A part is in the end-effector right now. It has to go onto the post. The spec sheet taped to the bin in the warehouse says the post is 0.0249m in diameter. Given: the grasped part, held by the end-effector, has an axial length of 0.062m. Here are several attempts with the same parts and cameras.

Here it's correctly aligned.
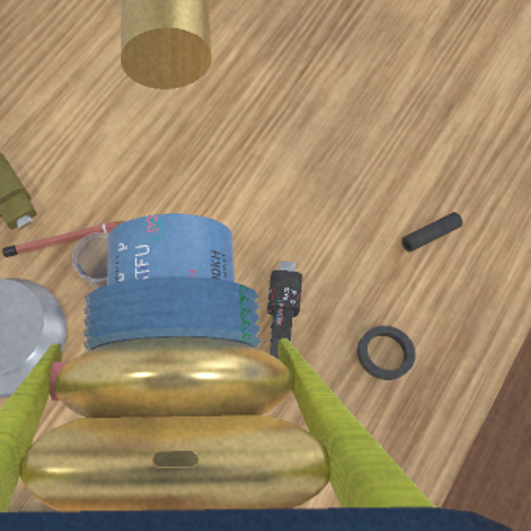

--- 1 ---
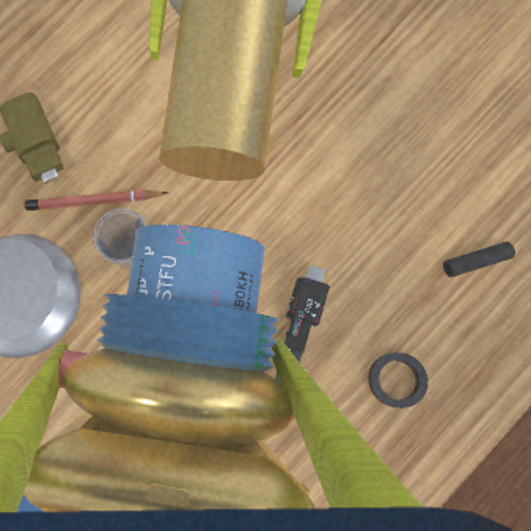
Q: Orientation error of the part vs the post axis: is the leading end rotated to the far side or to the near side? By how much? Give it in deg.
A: Far side, 1°
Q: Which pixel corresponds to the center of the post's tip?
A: [211, 165]
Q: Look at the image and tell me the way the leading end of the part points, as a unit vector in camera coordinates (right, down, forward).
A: [0.14, -0.99, 0.08]

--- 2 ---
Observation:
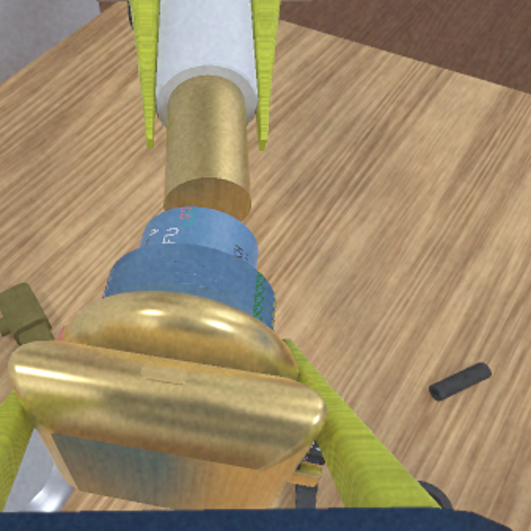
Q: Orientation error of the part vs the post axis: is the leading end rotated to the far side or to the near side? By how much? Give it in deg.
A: Far side, 5°
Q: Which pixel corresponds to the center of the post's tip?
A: [207, 206]
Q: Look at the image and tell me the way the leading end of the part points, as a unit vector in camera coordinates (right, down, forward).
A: [0.18, -0.81, 0.55]

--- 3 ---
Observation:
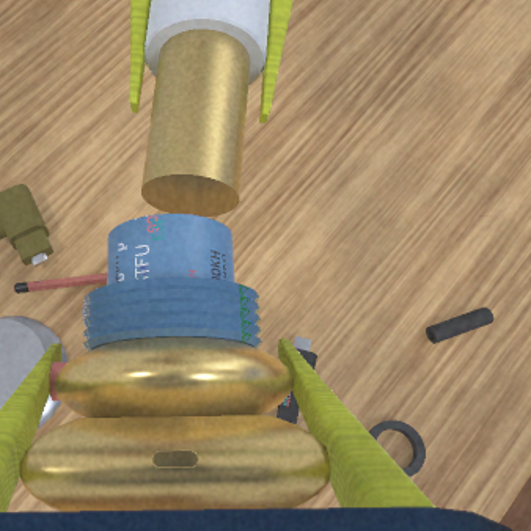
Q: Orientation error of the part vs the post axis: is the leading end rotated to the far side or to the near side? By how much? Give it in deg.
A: Far side, 1°
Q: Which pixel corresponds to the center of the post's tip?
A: [189, 197]
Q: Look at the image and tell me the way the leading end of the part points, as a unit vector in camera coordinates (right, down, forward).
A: [-0.01, -0.96, 0.27]

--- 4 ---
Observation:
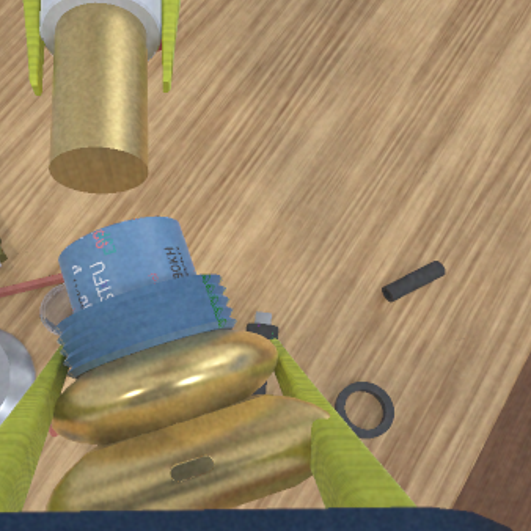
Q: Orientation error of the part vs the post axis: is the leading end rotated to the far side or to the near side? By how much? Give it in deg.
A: Near side, 2°
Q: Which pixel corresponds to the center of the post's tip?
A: [99, 172]
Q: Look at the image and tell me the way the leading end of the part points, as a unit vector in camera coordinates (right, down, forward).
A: [-0.30, -0.93, 0.19]

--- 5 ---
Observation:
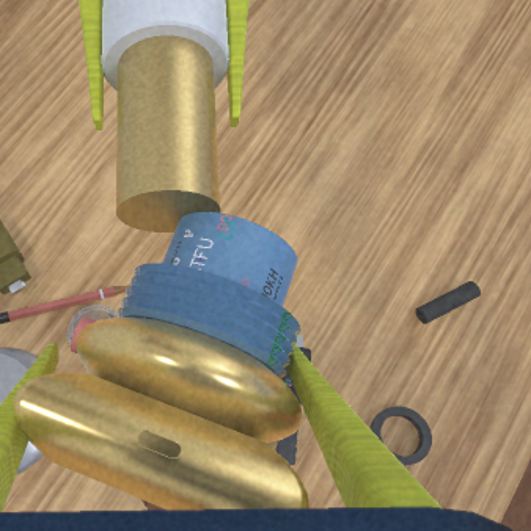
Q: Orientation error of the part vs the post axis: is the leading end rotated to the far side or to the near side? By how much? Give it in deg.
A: Far side, 3°
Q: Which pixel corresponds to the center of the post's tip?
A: [168, 213]
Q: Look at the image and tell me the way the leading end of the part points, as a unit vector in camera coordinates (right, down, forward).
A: [0.36, -0.90, 0.26]
